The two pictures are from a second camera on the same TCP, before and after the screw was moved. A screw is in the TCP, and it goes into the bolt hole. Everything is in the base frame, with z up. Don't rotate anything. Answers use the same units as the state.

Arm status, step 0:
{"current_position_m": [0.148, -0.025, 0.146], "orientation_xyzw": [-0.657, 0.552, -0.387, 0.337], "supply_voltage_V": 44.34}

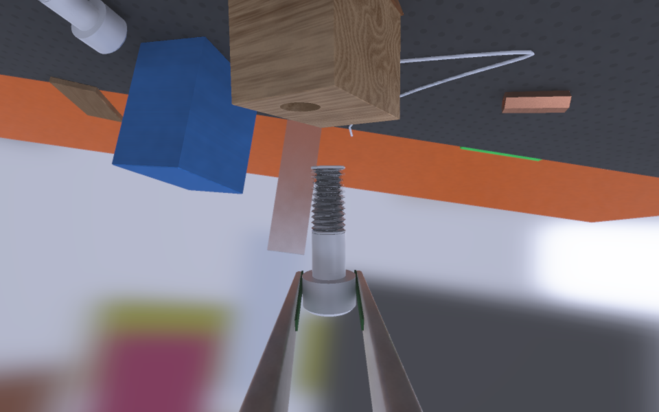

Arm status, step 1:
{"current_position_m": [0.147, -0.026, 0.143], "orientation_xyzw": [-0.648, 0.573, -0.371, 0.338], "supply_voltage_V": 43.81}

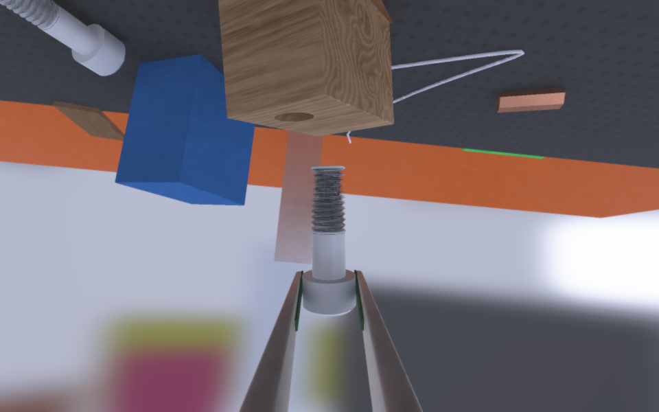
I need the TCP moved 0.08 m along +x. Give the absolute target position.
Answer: [0.227, -0.026, 0.143]
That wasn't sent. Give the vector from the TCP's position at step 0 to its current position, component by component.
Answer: [-0.001, -0.001, -0.003]
